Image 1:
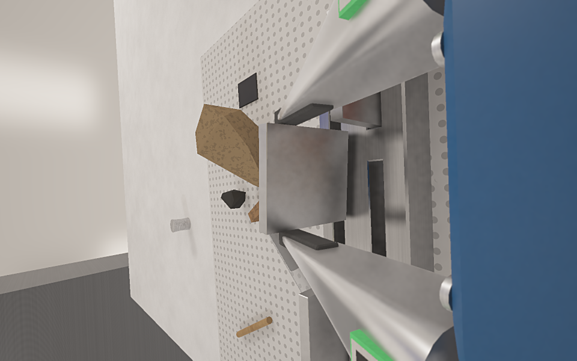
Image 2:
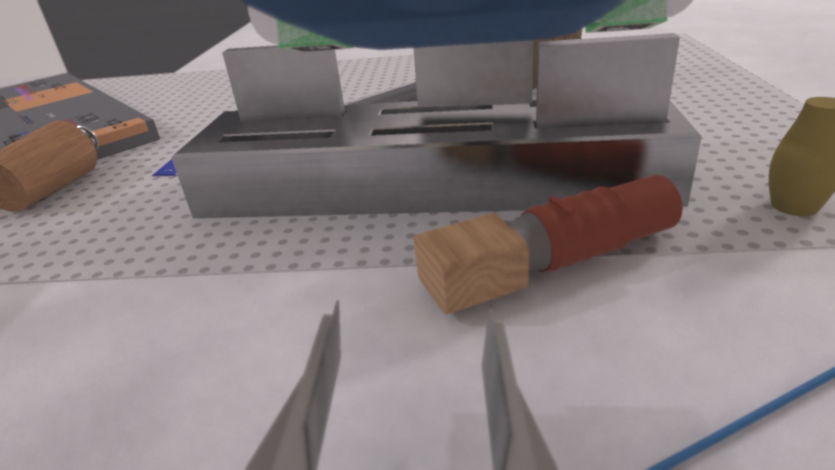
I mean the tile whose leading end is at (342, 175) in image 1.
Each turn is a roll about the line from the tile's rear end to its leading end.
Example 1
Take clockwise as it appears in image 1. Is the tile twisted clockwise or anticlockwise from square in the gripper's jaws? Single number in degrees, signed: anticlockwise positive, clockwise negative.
-5

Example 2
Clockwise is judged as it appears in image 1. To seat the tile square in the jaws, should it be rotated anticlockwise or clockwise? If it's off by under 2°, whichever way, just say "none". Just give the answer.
anticlockwise

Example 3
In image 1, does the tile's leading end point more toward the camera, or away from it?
away

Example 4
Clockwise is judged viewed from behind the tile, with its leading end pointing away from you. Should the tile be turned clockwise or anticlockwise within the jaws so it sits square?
anticlockwise
